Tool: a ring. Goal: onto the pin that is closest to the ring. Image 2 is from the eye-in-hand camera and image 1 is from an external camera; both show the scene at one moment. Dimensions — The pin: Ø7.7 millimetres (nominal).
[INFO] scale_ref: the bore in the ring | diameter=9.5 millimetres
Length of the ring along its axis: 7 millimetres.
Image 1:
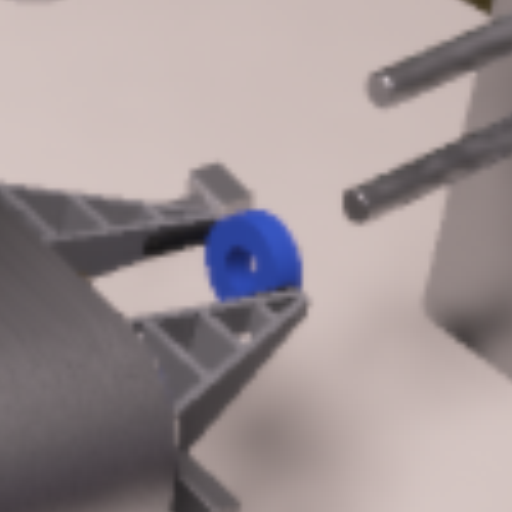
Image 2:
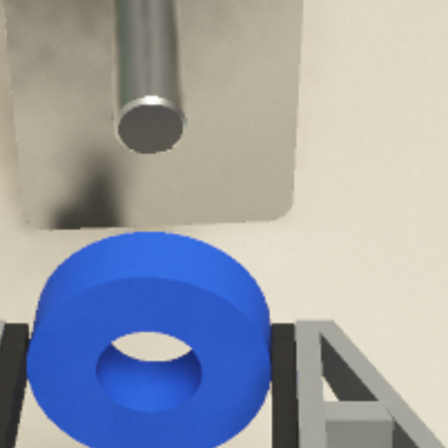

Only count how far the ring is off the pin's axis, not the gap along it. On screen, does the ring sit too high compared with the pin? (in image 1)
No
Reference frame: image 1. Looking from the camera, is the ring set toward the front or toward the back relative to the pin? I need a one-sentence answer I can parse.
It is set toward the back.
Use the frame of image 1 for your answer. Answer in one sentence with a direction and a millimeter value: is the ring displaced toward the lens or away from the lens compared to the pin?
It is displaced 3.6 mm away from the lens.
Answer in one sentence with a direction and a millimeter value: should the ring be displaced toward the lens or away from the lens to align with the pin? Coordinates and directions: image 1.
It should be displaced 3.6 mm toward the lens.
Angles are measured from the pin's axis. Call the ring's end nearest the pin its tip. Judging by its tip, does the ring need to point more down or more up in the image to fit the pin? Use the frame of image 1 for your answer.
up
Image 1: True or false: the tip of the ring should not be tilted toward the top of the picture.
False
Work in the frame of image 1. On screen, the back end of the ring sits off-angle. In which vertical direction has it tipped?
Up
